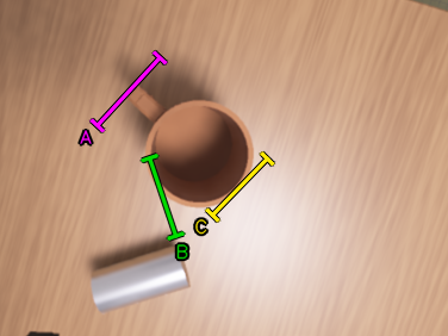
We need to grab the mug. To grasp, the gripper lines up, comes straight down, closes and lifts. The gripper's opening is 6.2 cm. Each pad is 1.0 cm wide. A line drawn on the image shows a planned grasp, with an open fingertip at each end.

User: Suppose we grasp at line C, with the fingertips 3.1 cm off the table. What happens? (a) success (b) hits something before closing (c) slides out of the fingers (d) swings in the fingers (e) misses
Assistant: e
